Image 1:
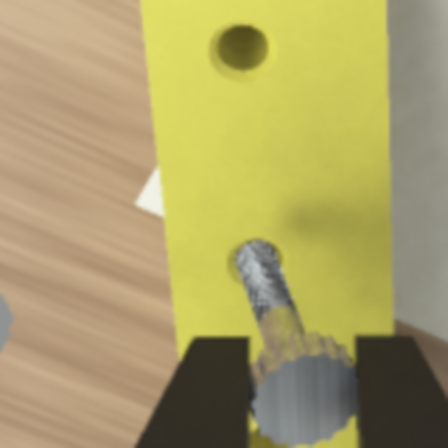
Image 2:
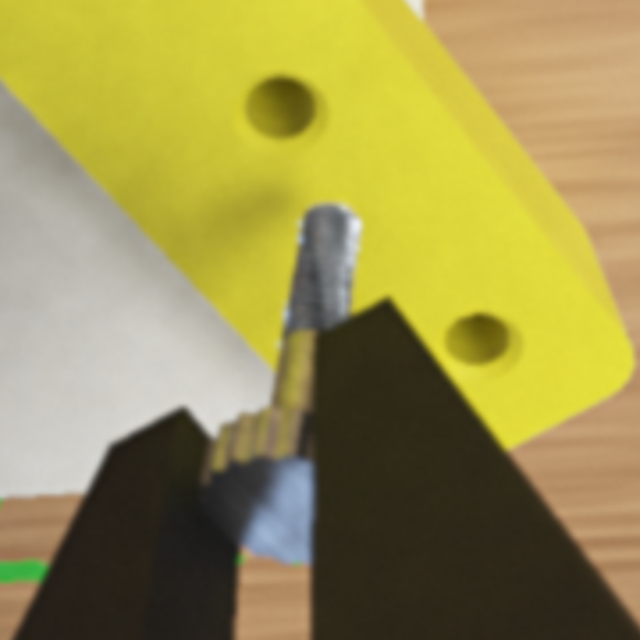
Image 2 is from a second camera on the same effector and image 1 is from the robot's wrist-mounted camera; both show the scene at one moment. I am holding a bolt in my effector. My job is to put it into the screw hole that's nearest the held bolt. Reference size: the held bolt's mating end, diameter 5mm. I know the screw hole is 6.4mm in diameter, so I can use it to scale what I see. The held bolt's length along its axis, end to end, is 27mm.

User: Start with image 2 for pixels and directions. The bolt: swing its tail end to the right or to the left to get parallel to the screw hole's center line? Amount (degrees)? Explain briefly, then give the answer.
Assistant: Tip at [331, 222]
20 mm back along its center line: [301, 420]
If it were straight, that would be at [346, 387]
The difference has a component of 46.3 px to the left
At about 14.31 px/mm, that's 46.3 / 14.31 = 3.2 mm
Its tail end leans asin(3.2 / 20) = 9° that way, so its tip points to the right
Answer: Right, 9°

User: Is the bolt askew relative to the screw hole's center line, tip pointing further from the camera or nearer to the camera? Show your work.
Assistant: If it were straight, the bolt would be seen about 35° from end-on
It's seen about 45° from end-on
Its tail end leans 45 - 35 = 10° further from the camera, so its tip points nearer to the camera
Answer: Nearer

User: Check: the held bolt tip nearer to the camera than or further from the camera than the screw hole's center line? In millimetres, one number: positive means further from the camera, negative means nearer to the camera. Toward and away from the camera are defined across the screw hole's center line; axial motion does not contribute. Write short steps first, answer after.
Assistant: Image 2: tip at [331, 222], screw hole at [280, 114]
Image 1: tip at [255, 256], screw hole at [258, 264]
Let g be the gap along the axis, d the offset away from image 2's camera, and s the offset to the right in image 2
s ≈ 3.7 mm
In image 2 it looks 9.0 mm out along the axis: 0.5 g + 0.87 d - 0.03 s = 9.0
In image 1 it looks -0.9 mm out along the axis: 0.61 g - 0.7 d - 0.38 s = -0.9
Solving: g = 7.7 mm, d = 6.0 mm
Answer: 6.0

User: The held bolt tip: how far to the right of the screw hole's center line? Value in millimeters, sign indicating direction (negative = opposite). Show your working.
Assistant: Tip at [331, 222], screw hole at [280, 114]
Gap along the axis ≈ 7.9 mm
Pushed straight in, it lands at [326, 171]
Its miss has a component of 42.5 px to the right
Scale that way ≈ 11.39 px/mm
Offset = 42.5 / 11.39 = 3.7 mm
Answer: 3.7
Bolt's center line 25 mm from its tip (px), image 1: [302, 386]
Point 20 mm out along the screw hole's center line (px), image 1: [255, 370]
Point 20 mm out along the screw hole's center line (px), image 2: [284, 250]
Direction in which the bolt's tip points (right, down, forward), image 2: [0.18, -0.56, 0.81]
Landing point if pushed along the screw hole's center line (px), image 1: [256, 219]
